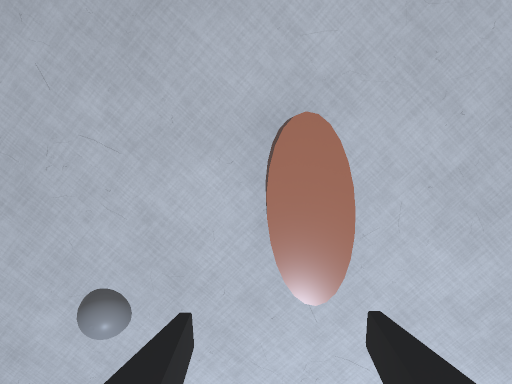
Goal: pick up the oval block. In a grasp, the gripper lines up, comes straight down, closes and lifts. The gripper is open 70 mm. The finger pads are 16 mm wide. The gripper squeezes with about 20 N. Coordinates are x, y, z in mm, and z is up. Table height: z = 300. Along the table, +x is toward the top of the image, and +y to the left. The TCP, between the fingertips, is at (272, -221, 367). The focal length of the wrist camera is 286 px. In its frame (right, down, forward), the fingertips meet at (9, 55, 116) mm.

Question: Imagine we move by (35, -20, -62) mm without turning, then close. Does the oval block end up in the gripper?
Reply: Yes

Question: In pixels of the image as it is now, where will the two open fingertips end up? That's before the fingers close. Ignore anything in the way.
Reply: (248, 208) and (367, 206)

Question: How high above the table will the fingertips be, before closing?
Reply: 6 mm

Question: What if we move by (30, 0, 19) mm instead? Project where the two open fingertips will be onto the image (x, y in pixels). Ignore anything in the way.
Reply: (174, 285) and (395, 283)
